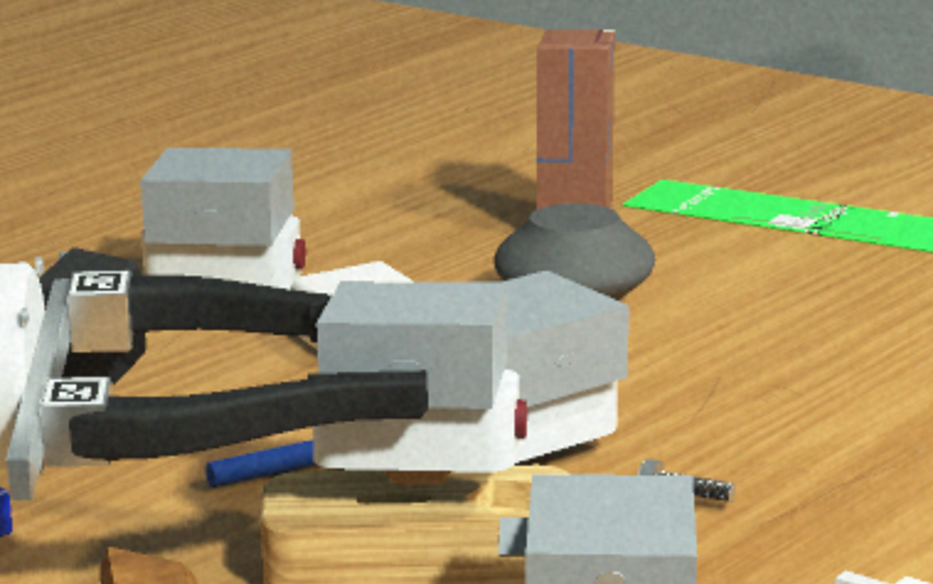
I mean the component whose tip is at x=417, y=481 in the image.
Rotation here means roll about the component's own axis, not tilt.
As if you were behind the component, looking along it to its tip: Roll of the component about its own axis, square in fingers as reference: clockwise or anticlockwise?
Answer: clockwise
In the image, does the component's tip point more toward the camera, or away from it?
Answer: away
